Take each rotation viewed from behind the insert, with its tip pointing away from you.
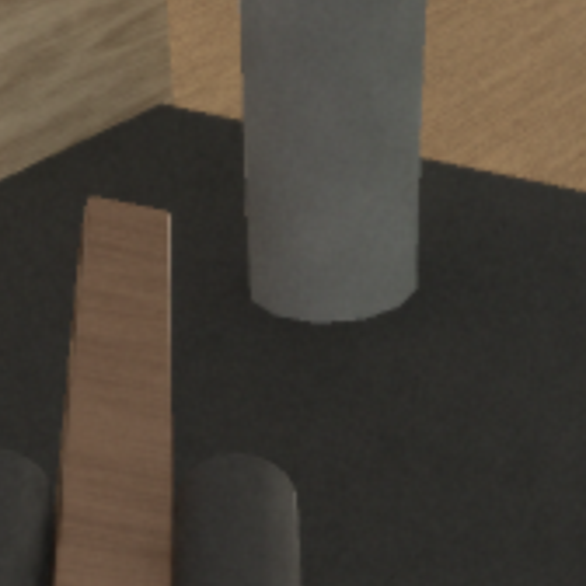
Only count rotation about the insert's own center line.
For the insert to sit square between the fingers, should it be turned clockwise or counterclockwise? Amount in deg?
11.6 degrees counterclockwise

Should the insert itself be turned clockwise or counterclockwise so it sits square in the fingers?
counterclockwise
